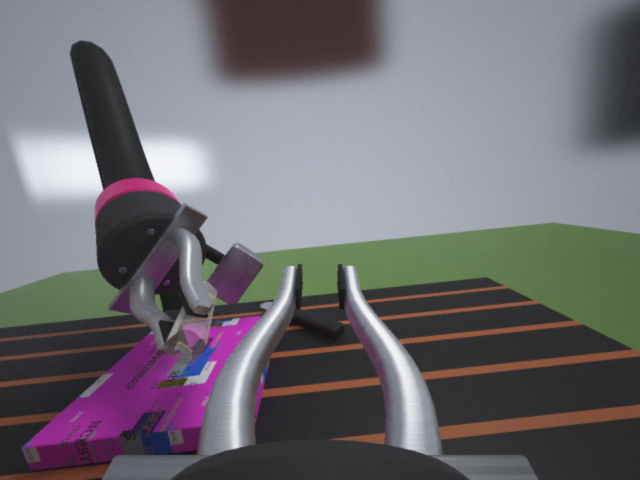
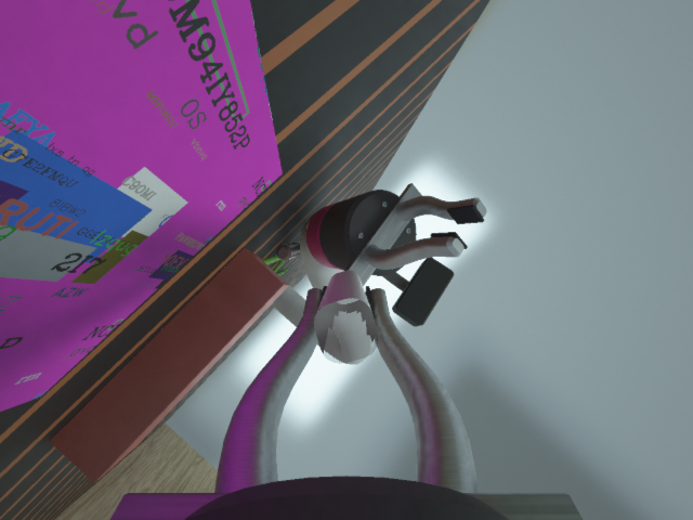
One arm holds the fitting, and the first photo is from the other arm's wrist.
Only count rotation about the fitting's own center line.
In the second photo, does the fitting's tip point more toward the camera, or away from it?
away
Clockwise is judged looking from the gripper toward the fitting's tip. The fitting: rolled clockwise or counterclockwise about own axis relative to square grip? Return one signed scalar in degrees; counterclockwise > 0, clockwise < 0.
16
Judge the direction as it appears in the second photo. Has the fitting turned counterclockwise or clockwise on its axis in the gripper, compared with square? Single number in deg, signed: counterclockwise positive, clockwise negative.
16
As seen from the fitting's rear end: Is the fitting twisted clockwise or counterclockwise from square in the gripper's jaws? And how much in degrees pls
16 degrees counterclockwise
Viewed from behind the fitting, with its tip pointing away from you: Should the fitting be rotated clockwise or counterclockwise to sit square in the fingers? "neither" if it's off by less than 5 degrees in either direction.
clockwise
